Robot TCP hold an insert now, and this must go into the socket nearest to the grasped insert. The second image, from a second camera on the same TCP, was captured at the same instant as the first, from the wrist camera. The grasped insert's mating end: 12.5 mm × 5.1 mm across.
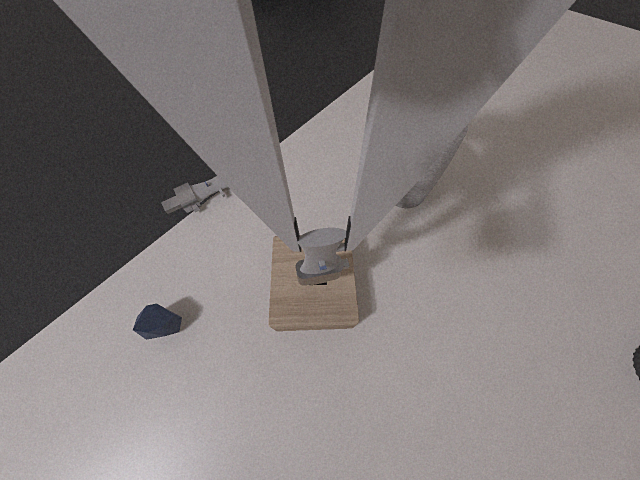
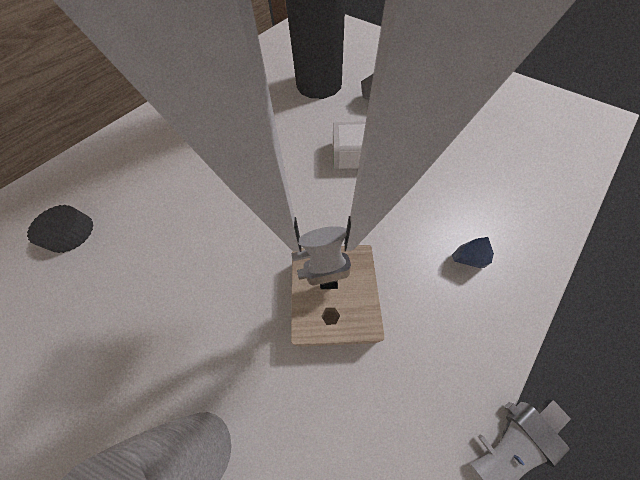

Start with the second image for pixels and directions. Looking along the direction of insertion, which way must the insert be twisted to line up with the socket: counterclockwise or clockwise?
clockwise

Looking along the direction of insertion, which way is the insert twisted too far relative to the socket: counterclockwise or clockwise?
counterclockwise

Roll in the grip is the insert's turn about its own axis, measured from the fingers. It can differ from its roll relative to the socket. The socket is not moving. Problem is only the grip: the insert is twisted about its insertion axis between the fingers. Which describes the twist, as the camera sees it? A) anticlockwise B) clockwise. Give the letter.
A

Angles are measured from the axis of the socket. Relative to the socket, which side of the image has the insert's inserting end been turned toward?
Right

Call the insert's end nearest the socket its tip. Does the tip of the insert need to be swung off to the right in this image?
No.

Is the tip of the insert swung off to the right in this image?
Yes.

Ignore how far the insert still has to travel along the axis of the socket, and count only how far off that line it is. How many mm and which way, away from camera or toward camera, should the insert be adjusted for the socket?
1.9 mm toward the camera.

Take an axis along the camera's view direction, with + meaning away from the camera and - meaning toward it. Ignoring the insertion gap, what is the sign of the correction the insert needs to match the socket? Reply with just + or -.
-

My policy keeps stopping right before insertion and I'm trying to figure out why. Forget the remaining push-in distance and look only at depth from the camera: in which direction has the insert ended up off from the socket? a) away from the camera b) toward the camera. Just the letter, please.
a
